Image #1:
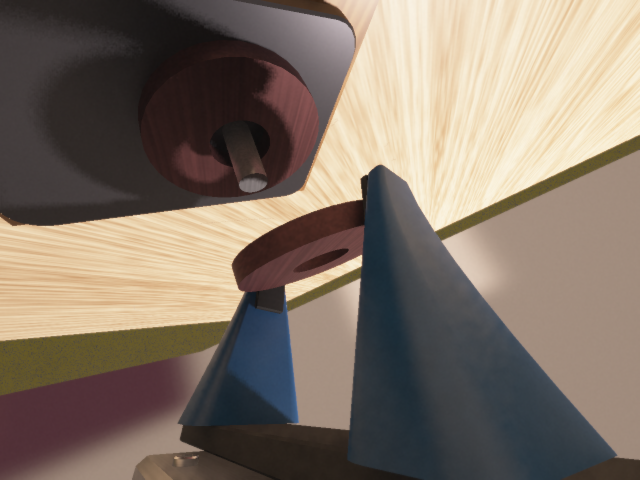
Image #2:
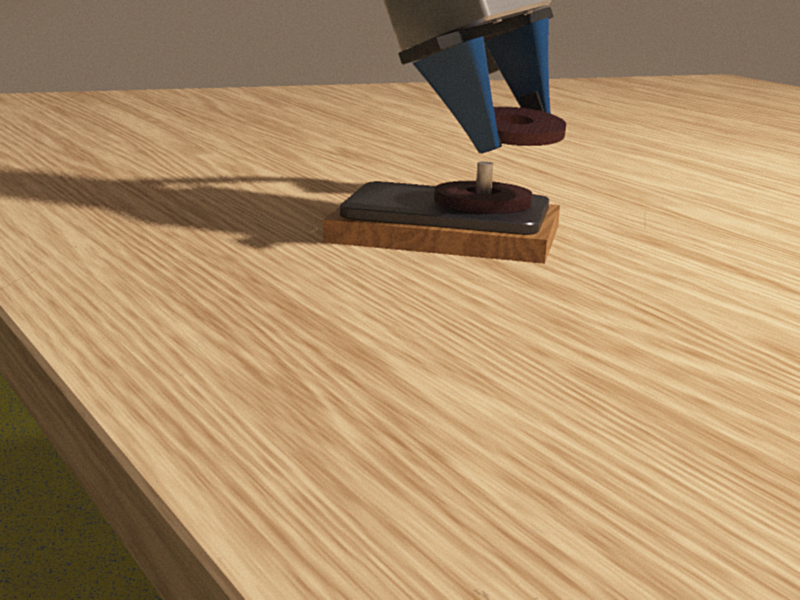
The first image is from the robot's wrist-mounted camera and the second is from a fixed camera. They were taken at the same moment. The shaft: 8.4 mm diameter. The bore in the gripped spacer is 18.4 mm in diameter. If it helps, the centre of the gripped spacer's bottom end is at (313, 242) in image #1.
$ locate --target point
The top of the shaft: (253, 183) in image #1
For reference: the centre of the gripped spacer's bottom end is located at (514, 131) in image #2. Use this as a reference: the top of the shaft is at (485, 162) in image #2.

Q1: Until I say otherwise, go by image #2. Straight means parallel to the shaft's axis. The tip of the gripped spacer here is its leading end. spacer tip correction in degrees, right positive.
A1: 2
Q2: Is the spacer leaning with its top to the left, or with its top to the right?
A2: Top to the right
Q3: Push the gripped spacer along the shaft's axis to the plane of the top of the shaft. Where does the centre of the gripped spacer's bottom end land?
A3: (511, 168)
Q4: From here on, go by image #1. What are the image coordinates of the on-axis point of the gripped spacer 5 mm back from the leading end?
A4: (319, 256)
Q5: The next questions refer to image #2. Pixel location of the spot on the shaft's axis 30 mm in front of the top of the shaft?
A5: (489, 104)
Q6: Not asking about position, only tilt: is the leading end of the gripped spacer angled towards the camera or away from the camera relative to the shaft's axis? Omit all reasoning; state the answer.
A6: away
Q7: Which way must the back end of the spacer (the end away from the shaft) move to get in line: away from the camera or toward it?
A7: Away from the camera
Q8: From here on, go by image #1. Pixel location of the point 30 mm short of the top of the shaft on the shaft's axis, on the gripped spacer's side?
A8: (286, 278)
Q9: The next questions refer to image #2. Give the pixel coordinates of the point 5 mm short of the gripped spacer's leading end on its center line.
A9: (515, 122)
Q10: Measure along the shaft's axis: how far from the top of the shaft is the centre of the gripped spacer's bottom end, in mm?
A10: 19 mm
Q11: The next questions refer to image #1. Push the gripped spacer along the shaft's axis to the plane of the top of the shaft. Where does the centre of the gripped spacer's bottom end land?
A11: (294, 194)
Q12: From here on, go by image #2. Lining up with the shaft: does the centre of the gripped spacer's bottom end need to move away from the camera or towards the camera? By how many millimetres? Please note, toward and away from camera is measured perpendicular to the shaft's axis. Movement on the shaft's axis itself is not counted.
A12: away, 10 mm
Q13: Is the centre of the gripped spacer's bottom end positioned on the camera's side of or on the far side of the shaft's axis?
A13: camera's side
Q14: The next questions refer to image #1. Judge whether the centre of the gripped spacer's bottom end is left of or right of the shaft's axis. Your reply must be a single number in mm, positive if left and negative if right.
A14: -11
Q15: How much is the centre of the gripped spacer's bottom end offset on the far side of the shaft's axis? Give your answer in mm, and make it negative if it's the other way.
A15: +13
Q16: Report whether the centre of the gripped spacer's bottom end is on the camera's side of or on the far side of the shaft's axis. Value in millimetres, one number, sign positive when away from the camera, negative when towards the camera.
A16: +13
